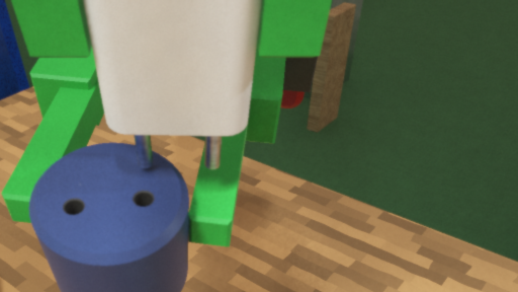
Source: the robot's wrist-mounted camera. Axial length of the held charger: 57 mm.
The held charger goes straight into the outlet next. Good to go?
No. Twist the held charger 11° anticlockwise, as seen from its back end. Move the held charger 20.4 mm to the left and 10.2 mm toward the viewer. Then slide it straight in.
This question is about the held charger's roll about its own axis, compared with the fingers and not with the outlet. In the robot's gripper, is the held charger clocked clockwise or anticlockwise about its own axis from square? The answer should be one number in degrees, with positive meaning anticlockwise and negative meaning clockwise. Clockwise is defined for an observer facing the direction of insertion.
0
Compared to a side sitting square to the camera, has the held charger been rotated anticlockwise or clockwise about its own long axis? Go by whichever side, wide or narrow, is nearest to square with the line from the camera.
Clockwise
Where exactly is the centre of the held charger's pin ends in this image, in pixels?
(178, 164)
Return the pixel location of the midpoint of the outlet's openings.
(108, 202)
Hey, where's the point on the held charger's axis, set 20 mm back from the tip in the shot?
(176, 106)
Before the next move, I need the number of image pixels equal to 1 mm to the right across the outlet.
3.7
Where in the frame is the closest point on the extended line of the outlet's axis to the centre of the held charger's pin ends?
(108, 197)
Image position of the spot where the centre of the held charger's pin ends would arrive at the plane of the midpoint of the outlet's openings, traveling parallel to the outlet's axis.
(178, 169)
